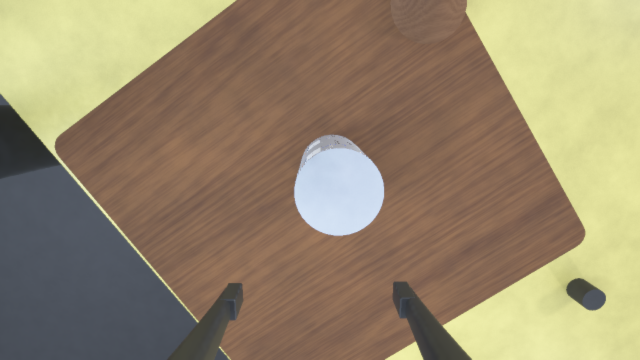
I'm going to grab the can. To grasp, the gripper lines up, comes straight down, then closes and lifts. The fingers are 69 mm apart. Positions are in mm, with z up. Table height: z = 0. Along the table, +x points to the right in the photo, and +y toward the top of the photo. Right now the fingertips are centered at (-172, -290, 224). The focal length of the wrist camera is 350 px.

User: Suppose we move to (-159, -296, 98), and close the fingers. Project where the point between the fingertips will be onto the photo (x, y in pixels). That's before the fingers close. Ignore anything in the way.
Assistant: (334, 218)

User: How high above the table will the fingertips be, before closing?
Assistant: 98 mm

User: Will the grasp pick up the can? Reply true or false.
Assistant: false

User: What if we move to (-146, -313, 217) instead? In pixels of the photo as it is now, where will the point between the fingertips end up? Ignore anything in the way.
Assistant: (370, 327)

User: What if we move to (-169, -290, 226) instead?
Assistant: (325, 294)

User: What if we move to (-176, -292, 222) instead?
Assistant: (308, 294)

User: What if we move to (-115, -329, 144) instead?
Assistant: (398, 283)

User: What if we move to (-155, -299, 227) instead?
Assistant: (355, 312)

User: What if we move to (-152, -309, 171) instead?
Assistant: (350, 275)

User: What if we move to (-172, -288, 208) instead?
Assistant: (317, 271)

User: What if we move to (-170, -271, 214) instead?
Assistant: (323, 245)
